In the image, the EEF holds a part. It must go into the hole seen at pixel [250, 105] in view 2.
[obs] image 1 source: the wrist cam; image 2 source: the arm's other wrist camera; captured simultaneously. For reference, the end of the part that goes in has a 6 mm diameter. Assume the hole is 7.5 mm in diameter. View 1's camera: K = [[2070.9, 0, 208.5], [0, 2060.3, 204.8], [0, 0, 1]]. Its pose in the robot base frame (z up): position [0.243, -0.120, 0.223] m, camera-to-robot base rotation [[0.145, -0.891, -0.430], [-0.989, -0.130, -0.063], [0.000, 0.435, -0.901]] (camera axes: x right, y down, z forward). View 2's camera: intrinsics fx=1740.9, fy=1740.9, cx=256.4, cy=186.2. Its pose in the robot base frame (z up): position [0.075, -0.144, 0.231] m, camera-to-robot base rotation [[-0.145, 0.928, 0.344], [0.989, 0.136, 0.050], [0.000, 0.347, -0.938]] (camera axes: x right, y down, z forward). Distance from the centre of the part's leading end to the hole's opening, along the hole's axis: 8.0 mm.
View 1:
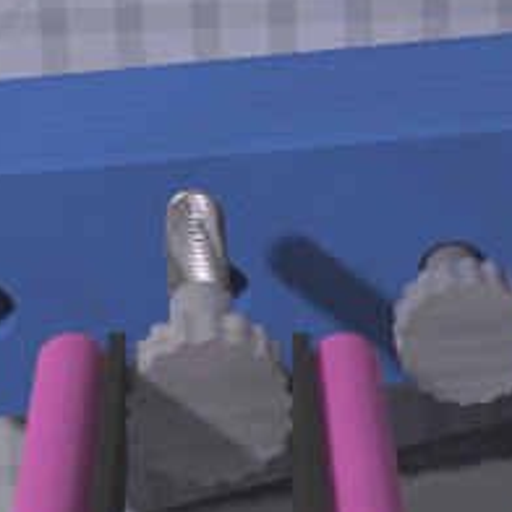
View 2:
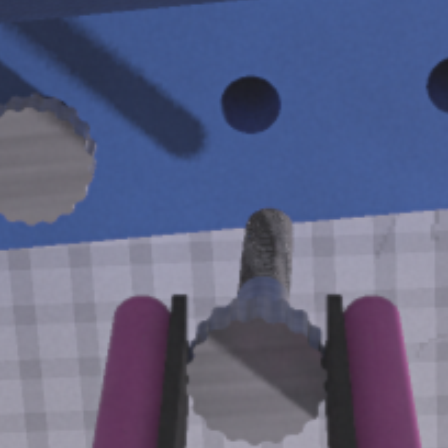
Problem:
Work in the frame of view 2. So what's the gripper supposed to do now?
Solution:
Tilt the part's back end 2° right, pivoting on its tip. Move the part 2.2 mm left and 13.2 mm towards the camera. Then slide it straight in.
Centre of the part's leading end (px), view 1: (194, 215)
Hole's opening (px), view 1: (216, 292)
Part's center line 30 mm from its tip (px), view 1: (205, 358)
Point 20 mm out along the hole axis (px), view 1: (216, 388)
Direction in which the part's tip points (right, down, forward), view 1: [-0.04, -0.42, 0.91]
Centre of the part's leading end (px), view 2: (269, 229)
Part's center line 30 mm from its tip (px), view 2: (259, 339)
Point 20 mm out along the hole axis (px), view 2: (249, 159)
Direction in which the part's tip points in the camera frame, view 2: [0.04, -0.37, 0.93]
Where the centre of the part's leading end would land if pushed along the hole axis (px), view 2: (268, 205)
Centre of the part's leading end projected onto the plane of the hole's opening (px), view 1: (194, 181)
